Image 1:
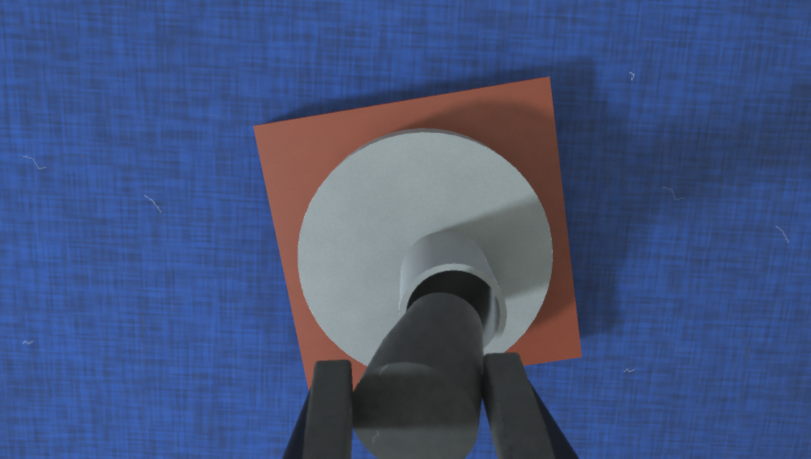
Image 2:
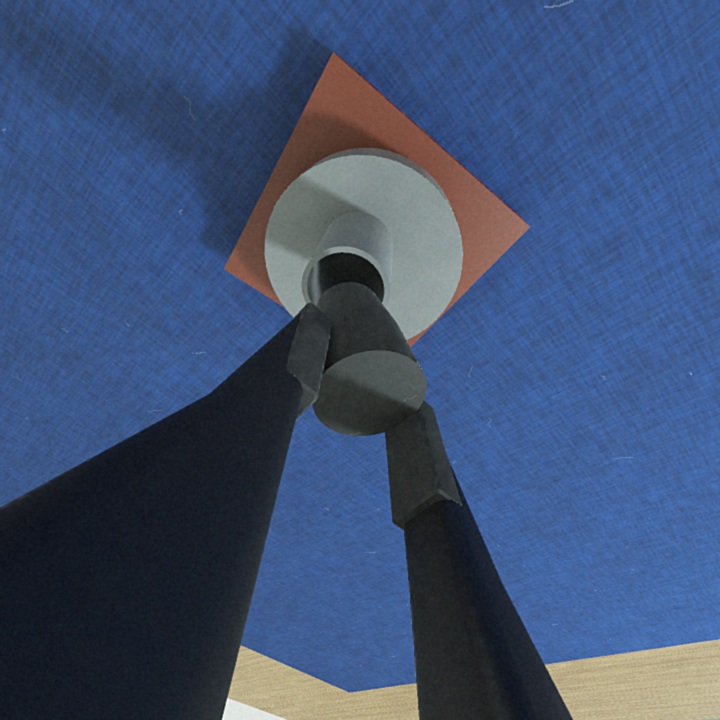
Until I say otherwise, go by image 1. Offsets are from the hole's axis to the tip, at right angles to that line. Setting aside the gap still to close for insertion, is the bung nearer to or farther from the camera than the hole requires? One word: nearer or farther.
nearer

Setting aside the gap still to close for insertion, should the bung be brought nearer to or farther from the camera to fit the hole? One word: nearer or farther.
farther

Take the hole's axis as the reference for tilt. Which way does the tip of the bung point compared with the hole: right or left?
Right

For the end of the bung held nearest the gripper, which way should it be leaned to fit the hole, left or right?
right

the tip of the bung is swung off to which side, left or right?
right

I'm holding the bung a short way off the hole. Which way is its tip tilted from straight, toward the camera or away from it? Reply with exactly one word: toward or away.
toward

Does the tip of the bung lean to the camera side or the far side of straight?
It leans to the camera side, by 6°.

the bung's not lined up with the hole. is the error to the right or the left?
to the left
